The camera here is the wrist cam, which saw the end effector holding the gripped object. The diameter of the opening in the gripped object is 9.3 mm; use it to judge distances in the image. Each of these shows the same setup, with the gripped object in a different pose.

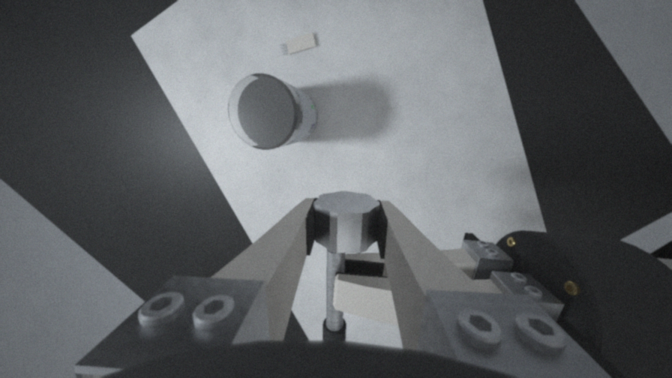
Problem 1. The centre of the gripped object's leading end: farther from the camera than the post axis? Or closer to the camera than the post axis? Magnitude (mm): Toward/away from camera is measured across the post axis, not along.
Closer, 0.2 mm
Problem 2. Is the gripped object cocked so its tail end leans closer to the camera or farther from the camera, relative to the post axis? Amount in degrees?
0°
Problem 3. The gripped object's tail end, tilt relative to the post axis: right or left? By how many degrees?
0°
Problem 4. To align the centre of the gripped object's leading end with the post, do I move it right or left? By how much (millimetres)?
Left, 4.2 mm

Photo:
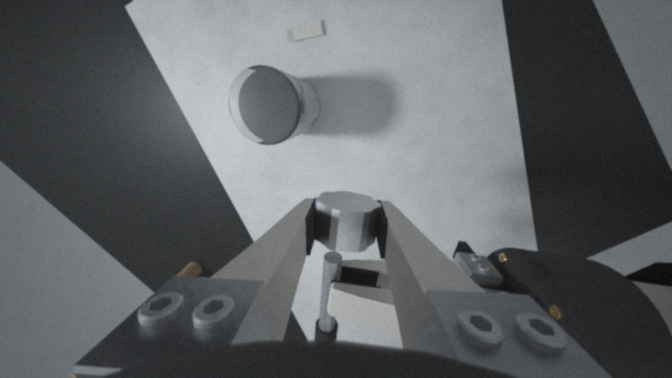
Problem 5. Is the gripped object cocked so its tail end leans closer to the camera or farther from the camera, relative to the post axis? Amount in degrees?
Farther, 6°
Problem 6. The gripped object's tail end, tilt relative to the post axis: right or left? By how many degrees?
0°
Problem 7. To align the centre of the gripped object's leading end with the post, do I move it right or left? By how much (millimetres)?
Left, 4.0 mm

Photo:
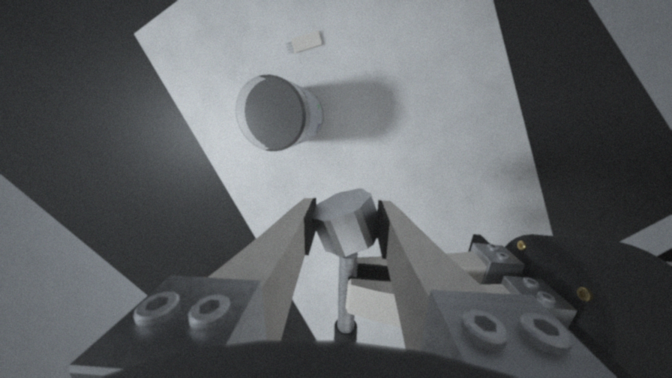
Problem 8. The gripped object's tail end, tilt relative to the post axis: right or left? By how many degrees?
Left, 21°
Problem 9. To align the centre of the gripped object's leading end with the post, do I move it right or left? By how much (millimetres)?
Left, 1.7 mm

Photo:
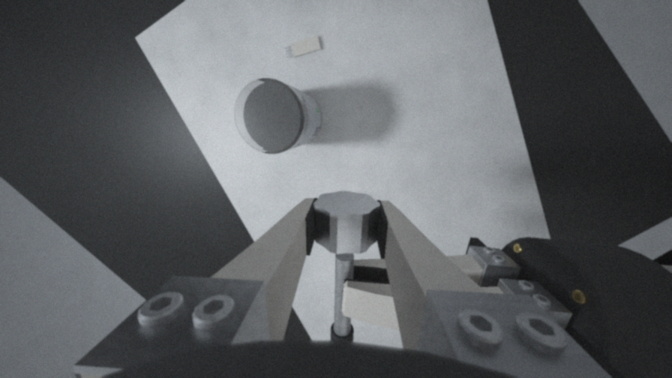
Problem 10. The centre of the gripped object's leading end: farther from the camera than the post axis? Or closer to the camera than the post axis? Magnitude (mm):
0.0 mm
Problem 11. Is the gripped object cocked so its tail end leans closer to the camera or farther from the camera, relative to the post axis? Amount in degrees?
Closer, 1°
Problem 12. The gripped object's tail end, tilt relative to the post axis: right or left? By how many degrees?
0°
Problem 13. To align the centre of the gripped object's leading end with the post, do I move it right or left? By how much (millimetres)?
0.0 mm
